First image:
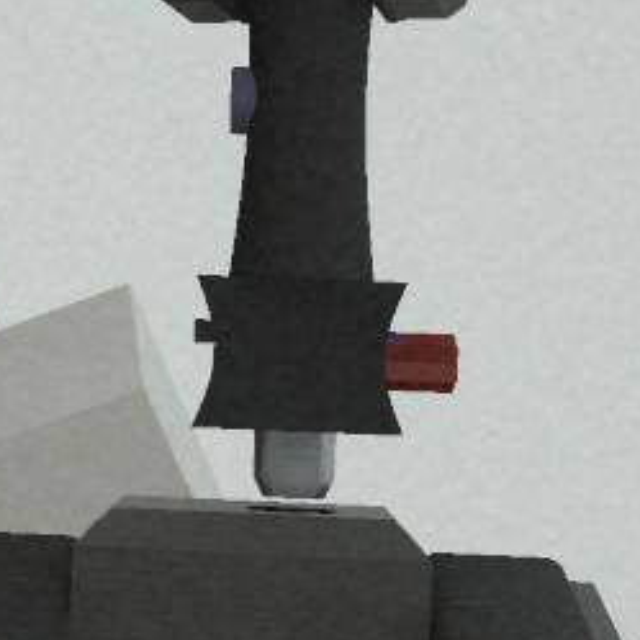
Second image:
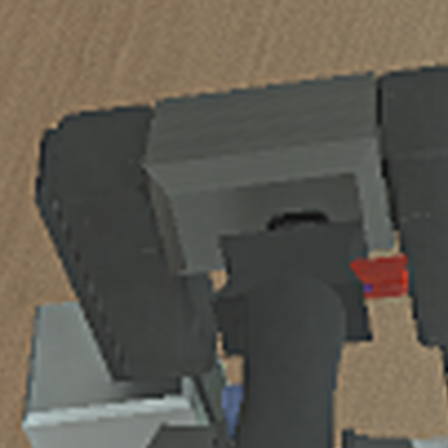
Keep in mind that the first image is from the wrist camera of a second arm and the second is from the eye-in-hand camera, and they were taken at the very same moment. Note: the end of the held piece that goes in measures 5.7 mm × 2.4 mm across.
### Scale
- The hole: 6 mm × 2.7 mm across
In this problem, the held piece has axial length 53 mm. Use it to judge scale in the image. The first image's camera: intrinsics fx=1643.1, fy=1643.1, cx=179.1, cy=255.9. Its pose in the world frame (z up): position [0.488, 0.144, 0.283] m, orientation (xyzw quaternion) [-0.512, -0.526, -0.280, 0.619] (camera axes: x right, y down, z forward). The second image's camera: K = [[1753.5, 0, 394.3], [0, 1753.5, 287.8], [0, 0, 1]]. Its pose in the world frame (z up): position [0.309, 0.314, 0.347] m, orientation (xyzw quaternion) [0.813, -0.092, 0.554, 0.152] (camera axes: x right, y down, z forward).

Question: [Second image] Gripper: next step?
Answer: It's lined up and straight, so guide it straight in.
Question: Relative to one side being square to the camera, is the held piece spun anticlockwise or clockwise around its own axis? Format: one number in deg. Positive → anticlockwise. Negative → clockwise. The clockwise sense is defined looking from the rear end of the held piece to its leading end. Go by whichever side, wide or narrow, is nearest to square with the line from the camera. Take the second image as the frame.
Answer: 12.8
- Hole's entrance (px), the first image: (292, 509)
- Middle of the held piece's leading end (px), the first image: (293, 497)
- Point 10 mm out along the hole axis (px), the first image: (297, 366)
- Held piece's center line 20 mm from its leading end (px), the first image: (303, 211)
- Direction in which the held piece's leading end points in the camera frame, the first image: [-0.04, 1.00, -0.05]
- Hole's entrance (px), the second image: (297, 225)
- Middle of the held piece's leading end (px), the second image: (297, 230)
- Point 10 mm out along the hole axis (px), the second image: (294, 282)
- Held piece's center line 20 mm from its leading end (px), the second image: (290, 351)
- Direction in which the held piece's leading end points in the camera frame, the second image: [-0.01, -0.59, 0.81]
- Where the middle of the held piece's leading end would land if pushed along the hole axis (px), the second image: (298, 225)
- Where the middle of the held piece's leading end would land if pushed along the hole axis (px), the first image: (292, 509)
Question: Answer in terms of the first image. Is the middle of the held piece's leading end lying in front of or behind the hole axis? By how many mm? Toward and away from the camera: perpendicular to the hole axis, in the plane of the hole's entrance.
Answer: 0.0 mm
